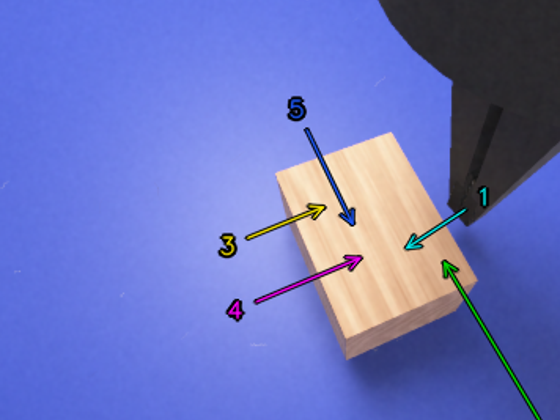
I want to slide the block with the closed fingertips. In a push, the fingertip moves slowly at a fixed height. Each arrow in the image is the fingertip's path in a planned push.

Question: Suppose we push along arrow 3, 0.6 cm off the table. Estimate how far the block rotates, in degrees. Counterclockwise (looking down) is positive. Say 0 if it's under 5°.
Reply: -25
